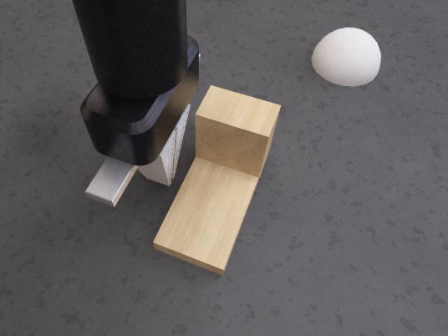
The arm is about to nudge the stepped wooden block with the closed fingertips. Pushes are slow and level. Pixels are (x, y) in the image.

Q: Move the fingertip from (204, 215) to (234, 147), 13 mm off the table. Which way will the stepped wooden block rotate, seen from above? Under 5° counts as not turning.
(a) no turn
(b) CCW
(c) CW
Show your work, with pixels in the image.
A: In the image, it goes mostly up.
The center of mass is at (225, 162). Projected to the push's height, it's at (225, 168).
The push's line passes through the center of mass.
Pushing up, through the center of mass, slides it with almost no turn.
Answer: a
